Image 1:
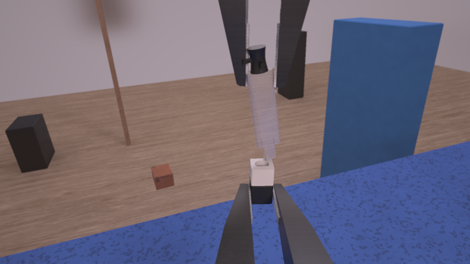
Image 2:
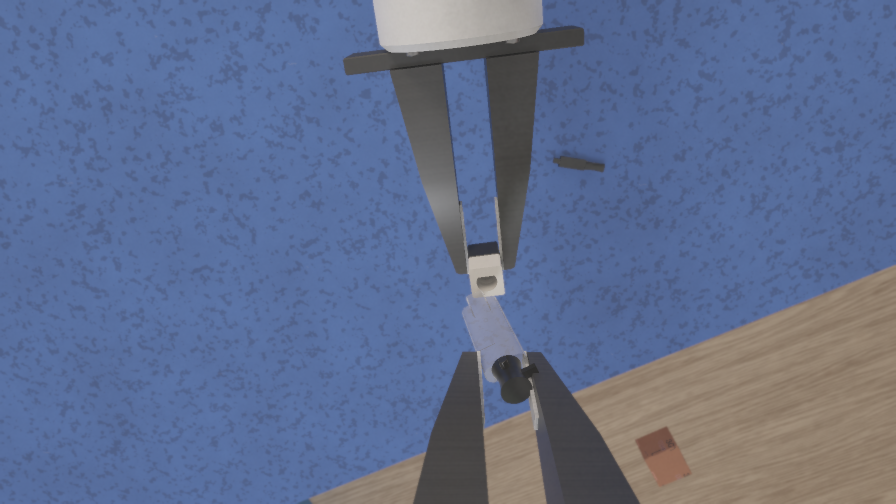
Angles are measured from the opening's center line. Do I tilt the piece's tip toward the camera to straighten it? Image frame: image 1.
Yes.
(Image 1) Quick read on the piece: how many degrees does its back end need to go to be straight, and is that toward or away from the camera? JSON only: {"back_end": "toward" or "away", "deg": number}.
{"back_end": "away", "deg": 5}
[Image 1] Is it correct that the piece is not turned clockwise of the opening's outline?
Yes
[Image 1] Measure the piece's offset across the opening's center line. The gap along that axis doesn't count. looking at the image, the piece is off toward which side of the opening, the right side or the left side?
the right side
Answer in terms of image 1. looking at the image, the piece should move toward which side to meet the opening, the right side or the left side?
the left side
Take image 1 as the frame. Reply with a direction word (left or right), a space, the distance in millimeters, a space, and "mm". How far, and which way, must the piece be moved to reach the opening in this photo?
left 4.6 mm
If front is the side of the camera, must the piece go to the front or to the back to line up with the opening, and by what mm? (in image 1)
To the front, 6.2 mm.
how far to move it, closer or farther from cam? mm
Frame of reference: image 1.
closer, 6.2 mm
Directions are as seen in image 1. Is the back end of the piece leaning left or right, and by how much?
Left, 8°
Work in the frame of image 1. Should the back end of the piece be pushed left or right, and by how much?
Right, 8°
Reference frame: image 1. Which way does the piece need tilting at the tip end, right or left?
Left
